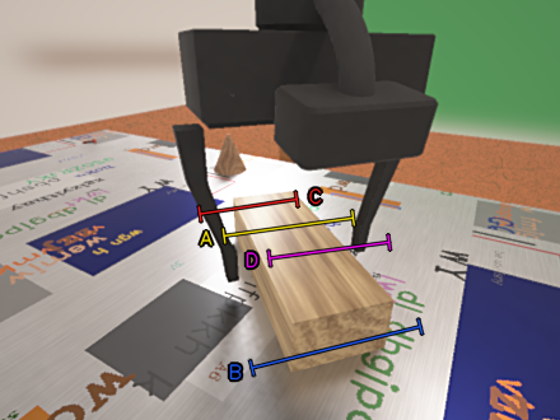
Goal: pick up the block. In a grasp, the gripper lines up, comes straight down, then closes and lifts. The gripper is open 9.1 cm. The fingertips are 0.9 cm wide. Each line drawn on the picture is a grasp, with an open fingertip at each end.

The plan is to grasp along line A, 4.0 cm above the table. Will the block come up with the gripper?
No.
